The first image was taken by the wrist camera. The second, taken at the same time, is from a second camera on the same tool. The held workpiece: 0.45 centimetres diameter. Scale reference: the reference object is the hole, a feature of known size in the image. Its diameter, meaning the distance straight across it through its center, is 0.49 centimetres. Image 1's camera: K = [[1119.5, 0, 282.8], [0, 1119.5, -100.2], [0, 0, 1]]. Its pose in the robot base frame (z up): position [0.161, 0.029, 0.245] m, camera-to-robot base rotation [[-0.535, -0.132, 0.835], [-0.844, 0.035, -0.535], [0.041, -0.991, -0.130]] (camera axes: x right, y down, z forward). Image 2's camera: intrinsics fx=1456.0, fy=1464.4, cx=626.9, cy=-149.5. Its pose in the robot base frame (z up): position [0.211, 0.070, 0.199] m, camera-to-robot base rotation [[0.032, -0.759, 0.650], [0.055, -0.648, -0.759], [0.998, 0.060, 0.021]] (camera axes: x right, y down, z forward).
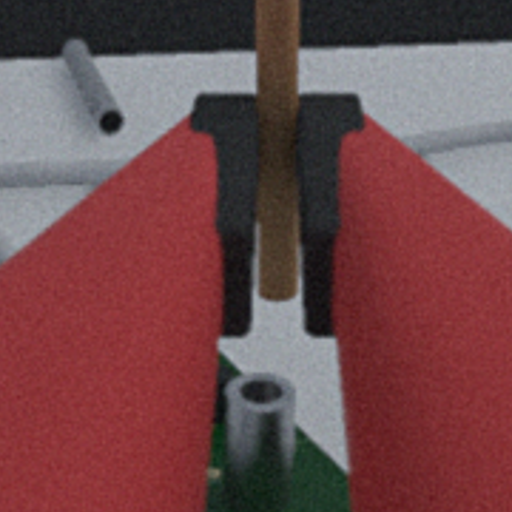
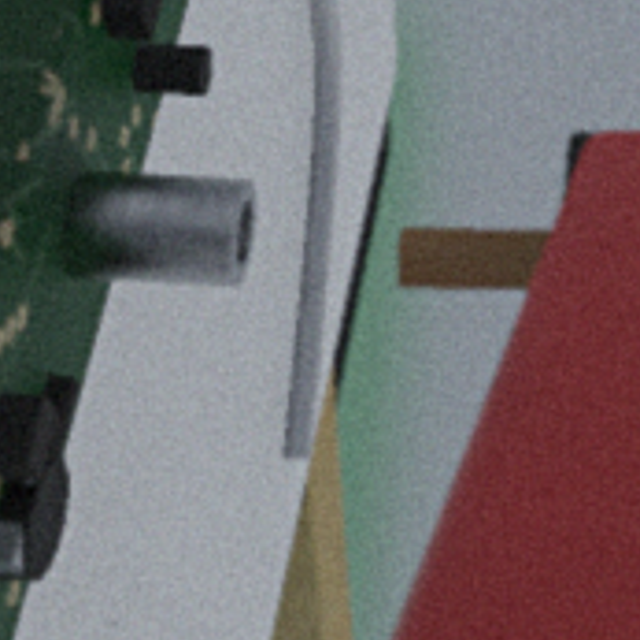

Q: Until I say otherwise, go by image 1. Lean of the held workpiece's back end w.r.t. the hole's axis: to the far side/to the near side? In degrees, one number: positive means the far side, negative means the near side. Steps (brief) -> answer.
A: If it were straight, the held workpiece would be seen about 63° from end-on
It's seen about 63° from end-on
Its back end leans 63 - 63 = 0°
=> 0
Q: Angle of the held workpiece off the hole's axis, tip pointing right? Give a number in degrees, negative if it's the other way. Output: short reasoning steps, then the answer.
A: Tip at (277, 292)
30 mm back along its center line: (277, 28)
If it were straight, that would be at (288, 28)
The difference has a component of 11.6 px left
At about 9.32 px/mm, that's 11.6 / 9.32 = 1.2 mm
Its back end leans asin(1.2 / 30) = 2° that way, so its tip points right
=> 2
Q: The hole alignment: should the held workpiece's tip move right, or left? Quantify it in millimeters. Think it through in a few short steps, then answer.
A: Tip at (277, 292), hole at (261, 391)
Gap along the axis ≈ 11.9 mm
Pushed straight in, it lands at (273, 392)
Its miss has a component of 12.1 px right
Scale that way ≈ 8.91 px/mm
Offset = 12.1 / 8.91 = 1.4 mm
=> Left, 1.4 mm
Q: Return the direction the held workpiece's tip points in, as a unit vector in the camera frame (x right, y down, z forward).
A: [0.00, 0.99, 0.13]
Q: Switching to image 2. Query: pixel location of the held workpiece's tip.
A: (401, 257)
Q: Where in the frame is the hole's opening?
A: (244, 232)
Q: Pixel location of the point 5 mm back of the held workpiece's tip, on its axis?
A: (467, 258)
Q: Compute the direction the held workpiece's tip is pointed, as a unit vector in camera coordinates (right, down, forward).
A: [-1.00, -0.02, -0.01]
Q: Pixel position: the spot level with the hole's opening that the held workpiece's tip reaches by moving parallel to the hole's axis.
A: (244, 248)
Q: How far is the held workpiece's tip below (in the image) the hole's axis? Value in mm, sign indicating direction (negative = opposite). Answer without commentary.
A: 1.2
